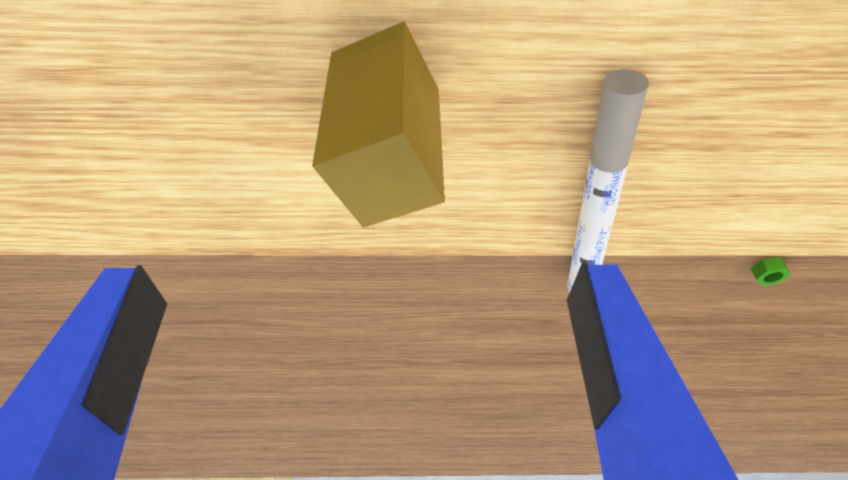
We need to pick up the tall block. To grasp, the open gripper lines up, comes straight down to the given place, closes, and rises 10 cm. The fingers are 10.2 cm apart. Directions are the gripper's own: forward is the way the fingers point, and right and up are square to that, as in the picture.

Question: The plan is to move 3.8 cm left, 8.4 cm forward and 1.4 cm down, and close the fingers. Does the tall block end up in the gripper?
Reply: No

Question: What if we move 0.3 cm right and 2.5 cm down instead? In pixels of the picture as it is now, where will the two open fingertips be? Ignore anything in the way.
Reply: (201, 334) and (565, 330)

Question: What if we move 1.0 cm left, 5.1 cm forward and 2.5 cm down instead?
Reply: (198, 200) and (498, 198)
